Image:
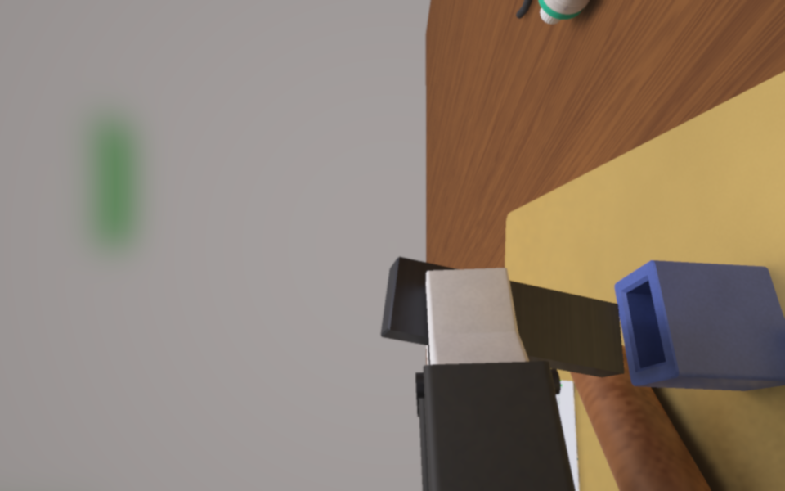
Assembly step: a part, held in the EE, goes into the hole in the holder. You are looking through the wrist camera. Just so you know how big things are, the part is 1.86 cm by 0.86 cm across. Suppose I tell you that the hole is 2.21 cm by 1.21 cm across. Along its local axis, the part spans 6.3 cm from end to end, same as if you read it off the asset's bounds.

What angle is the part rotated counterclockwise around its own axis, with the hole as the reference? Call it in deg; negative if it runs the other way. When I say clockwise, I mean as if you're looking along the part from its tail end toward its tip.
0

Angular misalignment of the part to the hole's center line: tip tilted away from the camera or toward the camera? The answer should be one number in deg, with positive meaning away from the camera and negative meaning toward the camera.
9

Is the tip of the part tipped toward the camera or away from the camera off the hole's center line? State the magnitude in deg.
away, 9 degrees

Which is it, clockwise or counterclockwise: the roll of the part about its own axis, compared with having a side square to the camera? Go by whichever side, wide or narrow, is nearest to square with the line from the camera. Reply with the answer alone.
counterclockwise

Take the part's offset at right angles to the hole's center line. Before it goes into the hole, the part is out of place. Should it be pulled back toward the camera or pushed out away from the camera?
Pushed out

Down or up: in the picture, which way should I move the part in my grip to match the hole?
up

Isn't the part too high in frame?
No

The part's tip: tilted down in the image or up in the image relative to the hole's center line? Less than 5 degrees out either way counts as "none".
down

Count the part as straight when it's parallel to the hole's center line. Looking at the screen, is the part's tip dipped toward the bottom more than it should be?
Yes
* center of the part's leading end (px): (611, 341)
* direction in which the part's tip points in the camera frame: [0.96, 0.21, 0.17]
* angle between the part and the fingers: 98 degrees
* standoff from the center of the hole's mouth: 9 mm
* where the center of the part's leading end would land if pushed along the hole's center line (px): (645, 342)
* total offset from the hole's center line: 5 mm
